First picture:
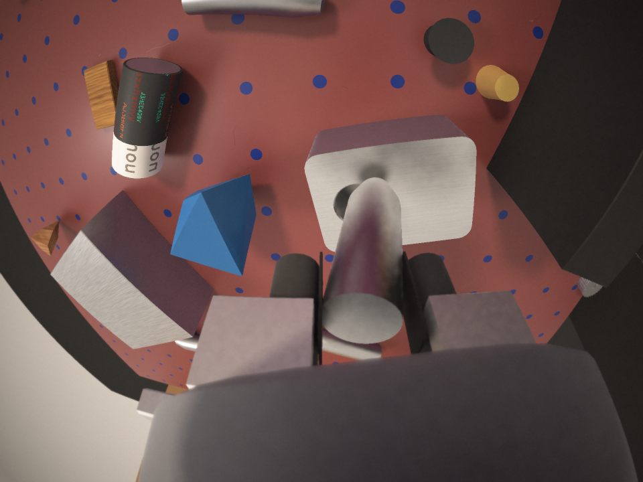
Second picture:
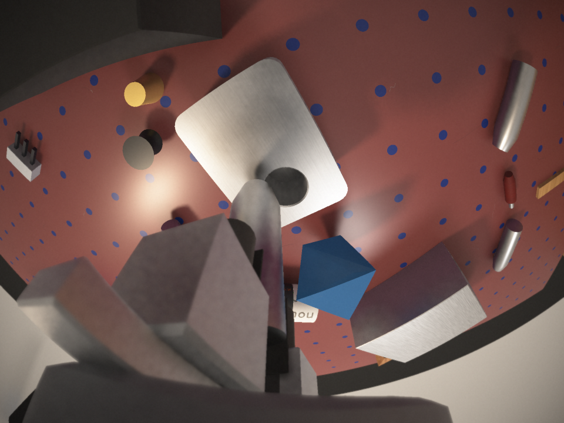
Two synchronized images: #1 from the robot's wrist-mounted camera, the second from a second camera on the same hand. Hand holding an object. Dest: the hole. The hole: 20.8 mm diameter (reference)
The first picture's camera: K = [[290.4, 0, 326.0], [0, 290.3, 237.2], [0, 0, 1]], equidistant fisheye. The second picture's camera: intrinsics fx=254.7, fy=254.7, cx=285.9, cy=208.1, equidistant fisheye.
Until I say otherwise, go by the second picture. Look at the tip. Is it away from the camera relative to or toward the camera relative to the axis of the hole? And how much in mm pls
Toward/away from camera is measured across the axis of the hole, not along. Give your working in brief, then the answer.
The second picture: tip at (256, 191), hole at (285, 188)
The first picture: tip at (375, 192), hole at (357, 205)
Let g be the gap along the axis, d the offset away from the second picture's camera, and s the offset to the right in the second picture
s ≈ -12.9 mm
In the second picture it looks 1.0 mm out along the axis: 0.51 g + 0.85 d + 0.09 s = 1.0
In the first picture it looks -5.2 mm out along the axis: 0.52 g - 0.37 d + 0.77 s = -5.2
Solving: g = 7.6 mm, d = -2.0 mm
Answer: toward, 2.0 mm

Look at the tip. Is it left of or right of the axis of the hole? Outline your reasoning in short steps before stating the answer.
Tip at (256, 191), hole at (285, 188)
Gap along the axis ≈ 7.6 mm
Pushed straight in, it lands at (258, 183)
Its miss has a component of 27.7 px left
Scale that way ≈ 2.16 px/mm
Offset = 27.7 / 2.16 = 12.8 mm
Answer: left

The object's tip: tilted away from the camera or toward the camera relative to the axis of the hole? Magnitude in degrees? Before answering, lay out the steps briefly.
Tip at (256, 191)
20 mm back along its center line: (254, 224)
If it were straight, that would be at (253, 220)
The difference has a component of 4.2 px away from the camera
At about 2.09 px/mm, that's 4.2 / 2.09 = 2.0 mm
Its rear end leans asin(2.0 / 20) = 6° that way, so its tip points toward the camera
Answer: toward, 6°
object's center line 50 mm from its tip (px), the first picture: (365, 279)
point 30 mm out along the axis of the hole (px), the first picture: (358, 248)
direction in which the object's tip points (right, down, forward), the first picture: [0.19, -0.60, 0.78]
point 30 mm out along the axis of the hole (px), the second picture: (287, 229)
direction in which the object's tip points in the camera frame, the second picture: [-0.05, -0.66, 0.75]
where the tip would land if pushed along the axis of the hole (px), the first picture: (374, 183)

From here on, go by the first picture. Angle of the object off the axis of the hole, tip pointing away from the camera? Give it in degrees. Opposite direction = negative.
+1

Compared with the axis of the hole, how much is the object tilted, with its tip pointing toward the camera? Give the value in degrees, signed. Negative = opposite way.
-1
